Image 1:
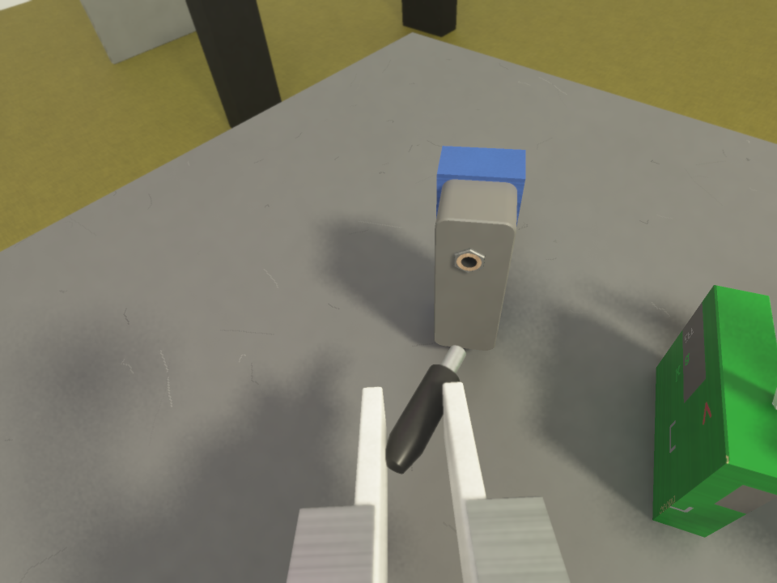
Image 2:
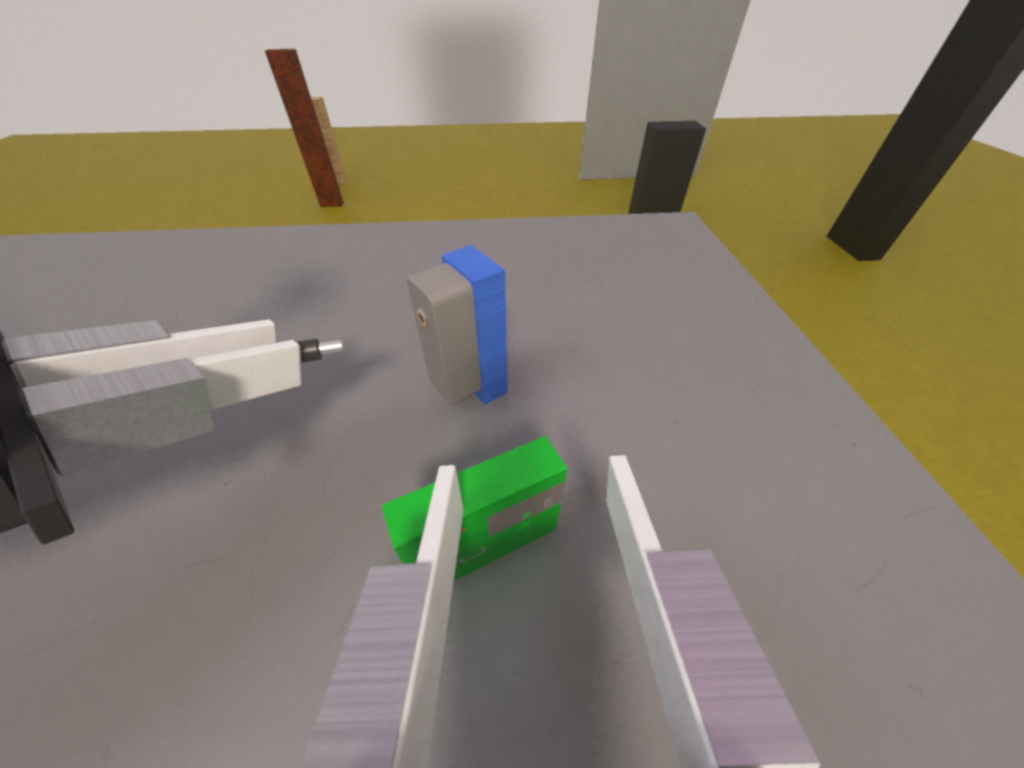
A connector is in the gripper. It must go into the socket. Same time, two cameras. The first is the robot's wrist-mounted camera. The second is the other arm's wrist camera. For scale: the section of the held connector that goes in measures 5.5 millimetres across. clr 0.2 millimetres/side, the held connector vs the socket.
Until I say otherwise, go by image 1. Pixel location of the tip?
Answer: (459, 349)
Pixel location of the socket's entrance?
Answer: (468, 262)
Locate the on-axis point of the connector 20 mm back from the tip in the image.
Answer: (431, 399)
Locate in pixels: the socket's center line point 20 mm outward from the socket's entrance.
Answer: (464, 303)
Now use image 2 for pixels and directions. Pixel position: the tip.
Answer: (343, 345)
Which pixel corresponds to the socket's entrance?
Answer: (421, 318)
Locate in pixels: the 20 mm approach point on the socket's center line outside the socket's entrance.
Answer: (385, 332)
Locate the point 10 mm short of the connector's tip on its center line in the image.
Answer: (321, 348)
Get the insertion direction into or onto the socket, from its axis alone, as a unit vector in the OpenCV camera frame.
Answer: [0.81, -0.43, 0.40]
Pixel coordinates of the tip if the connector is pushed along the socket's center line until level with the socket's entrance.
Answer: (420, 314)
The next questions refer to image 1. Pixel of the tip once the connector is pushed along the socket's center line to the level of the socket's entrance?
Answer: (469, 257)
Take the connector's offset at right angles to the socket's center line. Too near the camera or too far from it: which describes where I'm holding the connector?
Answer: Too near the camera.
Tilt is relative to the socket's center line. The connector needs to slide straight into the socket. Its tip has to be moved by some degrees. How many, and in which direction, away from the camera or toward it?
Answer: 3 degrees, toward the camera.
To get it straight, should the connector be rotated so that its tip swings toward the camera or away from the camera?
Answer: Toward the camera
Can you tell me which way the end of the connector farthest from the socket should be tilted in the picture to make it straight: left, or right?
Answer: Right
